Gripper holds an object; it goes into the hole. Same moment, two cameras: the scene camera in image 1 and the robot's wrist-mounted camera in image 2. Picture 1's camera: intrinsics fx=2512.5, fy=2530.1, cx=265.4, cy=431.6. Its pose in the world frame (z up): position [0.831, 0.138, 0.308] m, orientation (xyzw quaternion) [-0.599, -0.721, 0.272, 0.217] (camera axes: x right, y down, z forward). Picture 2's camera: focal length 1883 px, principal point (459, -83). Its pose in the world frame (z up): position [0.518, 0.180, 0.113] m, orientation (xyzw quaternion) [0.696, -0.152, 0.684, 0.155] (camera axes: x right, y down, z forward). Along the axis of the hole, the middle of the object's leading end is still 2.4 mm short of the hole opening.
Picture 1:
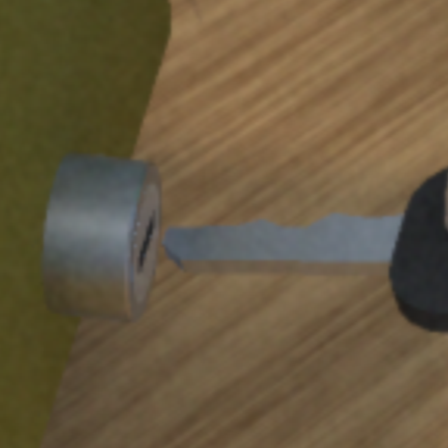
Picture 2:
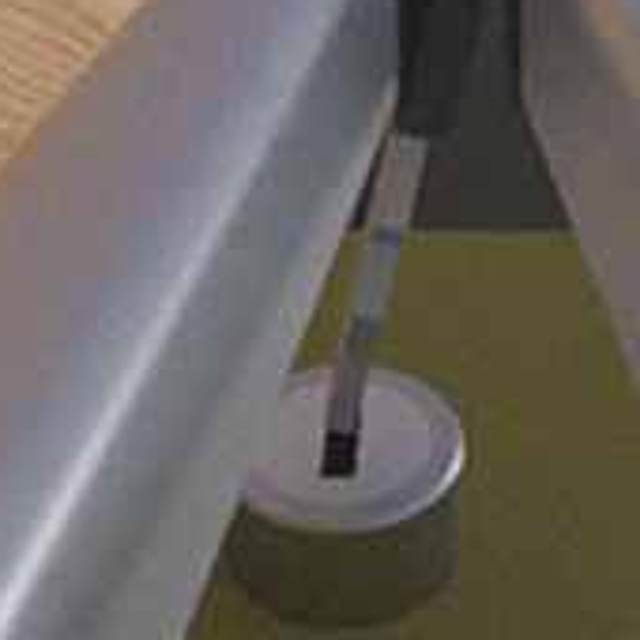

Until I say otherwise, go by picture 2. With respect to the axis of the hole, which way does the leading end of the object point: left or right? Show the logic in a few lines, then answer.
Leading end at (339, 421)
30 mm back along its center line: (422, 73)
If it were straight, that would be at (327, 77)
The difference has a component of 95.6 px right
At about 14.45 px/mm, that's 95.6 / 14.45 = 6.6 mm
Its back end leans asin(6.6 / 30) = 13° that way, so its leading end points left
Answer: Left

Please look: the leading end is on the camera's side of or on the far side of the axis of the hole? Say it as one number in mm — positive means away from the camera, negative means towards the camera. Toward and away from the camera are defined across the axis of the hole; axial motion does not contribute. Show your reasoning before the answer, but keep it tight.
Picture 2: leading end at (339, 421), hole at (341, 440)
Picture 1: leading end at (167, 241), hole at (145, 242)
Let g be the gap along the axis, d the offset away from picture 2's camera, and s the offset to the right in picture 2
s ≈ -0.1 mm
In picture 2 it looks 1.4 mm out along the axis: 0.76 g + 0.66 d = 1.4
In picture 1 it looks 2.4 mm out along the axis: 0.98 g - 0.12 d - 0.14 s = 2.4
Solving: g = 2.4 mm, d = -0.6 mm
Answer: -0.6

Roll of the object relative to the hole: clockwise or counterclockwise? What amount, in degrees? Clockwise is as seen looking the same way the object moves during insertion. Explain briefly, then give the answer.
Across its leading end, its midline runs from (325, 418) to (354, 423)
Matched to the hole, that would run from (325, 418) to (354, 424)
So it's rolled about 1° counterclockwise
Answer: Counterclockwise, 1 degree

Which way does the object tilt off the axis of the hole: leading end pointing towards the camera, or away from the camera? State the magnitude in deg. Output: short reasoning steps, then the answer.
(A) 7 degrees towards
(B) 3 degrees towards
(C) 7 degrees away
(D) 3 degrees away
If it were straight, the object would be seen about 50° from end-on
It's seen about 53° from end-on
Its back end leans 53 - 50 = 3° away from the camera, so its leading end points towards the camera
Answer: B
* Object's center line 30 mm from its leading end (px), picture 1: (416, 244)
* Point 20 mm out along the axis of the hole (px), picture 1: (316, 263)
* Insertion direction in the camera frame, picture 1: [-0.98, -0.13, 0.13]
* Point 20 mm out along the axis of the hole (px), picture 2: (334, 222)
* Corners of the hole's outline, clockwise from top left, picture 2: (328, 404), (362, 404), (355, 478), (319, 477)
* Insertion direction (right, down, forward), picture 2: [0.00, 0.90, 0.43]
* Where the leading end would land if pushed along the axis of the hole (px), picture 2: (340, 445)
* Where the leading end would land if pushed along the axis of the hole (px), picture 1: (147, 239)
